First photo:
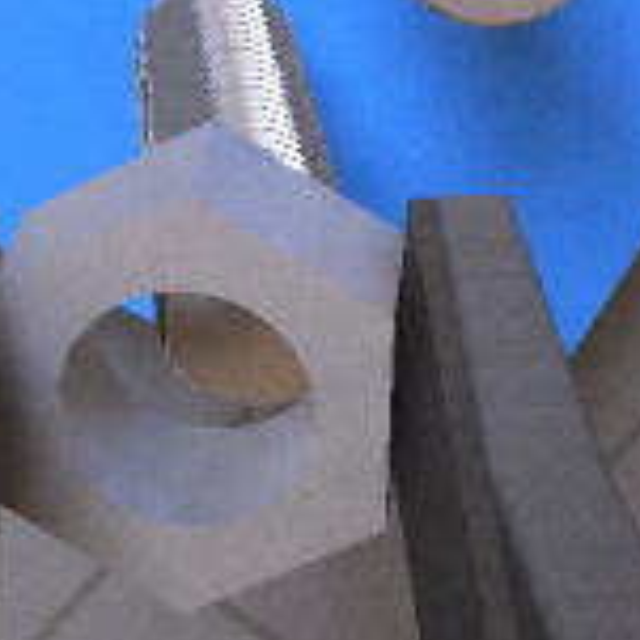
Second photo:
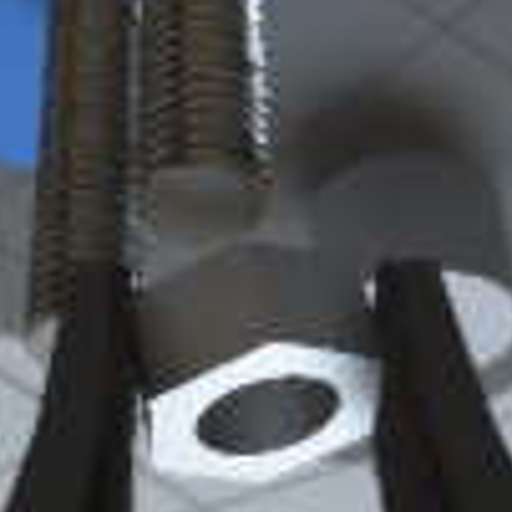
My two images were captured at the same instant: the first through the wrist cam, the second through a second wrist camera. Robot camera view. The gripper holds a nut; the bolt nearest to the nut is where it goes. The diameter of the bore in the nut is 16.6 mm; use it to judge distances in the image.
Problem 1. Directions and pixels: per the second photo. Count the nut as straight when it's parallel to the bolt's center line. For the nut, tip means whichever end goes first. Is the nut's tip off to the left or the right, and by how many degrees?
The left, 10.5°
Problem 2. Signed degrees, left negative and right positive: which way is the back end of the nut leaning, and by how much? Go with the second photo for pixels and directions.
+10.5°
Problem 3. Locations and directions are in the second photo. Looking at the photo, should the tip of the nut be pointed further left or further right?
It should be pointed further right.
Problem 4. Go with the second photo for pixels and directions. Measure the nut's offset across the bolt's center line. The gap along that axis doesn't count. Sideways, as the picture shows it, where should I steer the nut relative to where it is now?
Further left
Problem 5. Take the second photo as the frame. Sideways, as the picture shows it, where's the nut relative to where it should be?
Too far right
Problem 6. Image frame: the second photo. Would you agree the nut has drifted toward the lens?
No
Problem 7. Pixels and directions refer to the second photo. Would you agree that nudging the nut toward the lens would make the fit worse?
No
